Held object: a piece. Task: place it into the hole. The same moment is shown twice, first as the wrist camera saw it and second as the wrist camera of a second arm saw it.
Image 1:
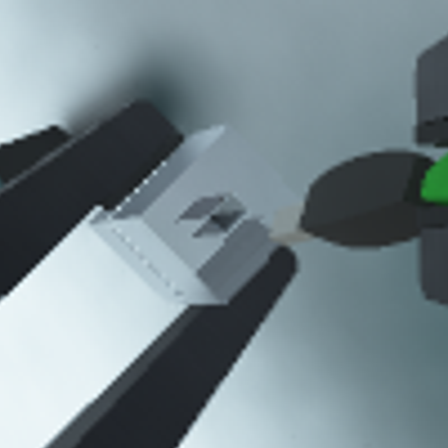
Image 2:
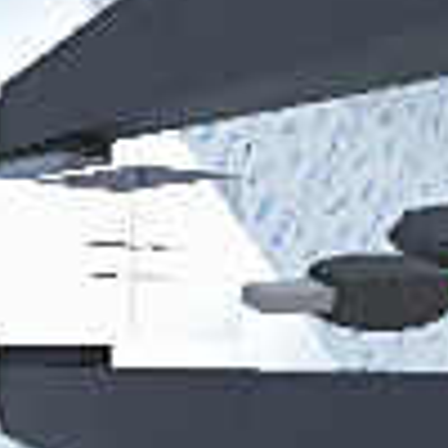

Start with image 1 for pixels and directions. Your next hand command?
Swing the piece's back end 4 degrees toward the bottom of the picture, pivoting on its tip. Roll it 24 degrees clockwise, as seen from its back end. Move the piece 0.0026 m toward the top of the picture and 0.0019 m toward the viewer. Then slide it straight in.
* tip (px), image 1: (280, 227)
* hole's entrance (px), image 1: (228, 213)
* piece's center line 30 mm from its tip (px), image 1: (398, 194)
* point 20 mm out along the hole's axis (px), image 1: (294, 204)
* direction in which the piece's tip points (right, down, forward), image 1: [-0.54, 0.12, 0.83]
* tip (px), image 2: (253, 298)
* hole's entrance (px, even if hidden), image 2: (177, 264)
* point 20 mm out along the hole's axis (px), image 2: (304, 271)
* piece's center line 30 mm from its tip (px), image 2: (408, 290)
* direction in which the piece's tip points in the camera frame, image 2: [-0.74, 0.07, -0.67]
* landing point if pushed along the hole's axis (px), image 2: (178, 295)
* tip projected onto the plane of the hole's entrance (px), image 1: (244, 231)

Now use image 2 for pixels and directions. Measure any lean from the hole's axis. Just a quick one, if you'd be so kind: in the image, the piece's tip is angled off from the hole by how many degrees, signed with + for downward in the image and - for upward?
+3°

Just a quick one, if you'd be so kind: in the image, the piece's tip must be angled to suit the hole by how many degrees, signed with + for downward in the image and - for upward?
-3°
